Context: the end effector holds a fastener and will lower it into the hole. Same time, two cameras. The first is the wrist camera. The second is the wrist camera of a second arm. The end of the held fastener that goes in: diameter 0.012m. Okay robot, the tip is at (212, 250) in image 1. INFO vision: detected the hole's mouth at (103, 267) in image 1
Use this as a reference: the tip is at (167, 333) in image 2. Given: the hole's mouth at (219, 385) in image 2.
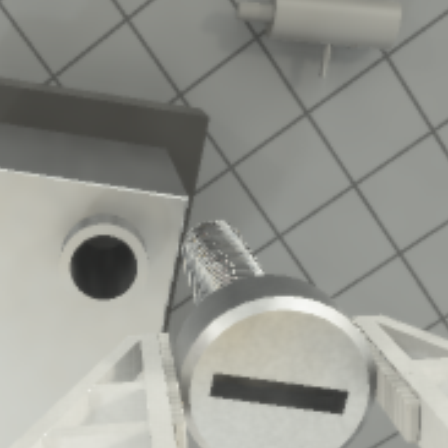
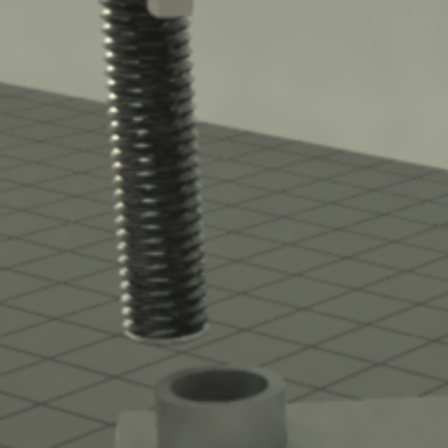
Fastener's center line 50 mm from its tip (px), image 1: (256, 345)
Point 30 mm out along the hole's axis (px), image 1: (103, 319)
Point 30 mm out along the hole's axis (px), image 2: (208, 171)
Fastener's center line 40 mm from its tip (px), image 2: (148, 57)
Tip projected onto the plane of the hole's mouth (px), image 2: (167, 341)
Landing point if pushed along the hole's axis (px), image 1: (211, 248)
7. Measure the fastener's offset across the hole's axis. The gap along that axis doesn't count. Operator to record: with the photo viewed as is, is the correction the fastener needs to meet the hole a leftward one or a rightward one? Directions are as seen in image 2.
Rightward
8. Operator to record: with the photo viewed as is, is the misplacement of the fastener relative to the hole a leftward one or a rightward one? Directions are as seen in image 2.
Leftward
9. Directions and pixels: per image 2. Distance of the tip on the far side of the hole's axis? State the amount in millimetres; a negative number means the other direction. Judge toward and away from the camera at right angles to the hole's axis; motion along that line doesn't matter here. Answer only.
19.5
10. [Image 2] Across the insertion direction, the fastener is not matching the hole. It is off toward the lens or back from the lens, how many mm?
Back from the lens, 19.5 mm.
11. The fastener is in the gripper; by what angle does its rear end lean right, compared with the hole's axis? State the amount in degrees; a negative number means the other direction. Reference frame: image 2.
0
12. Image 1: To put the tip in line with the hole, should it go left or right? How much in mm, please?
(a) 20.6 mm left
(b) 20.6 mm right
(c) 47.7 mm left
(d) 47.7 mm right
a
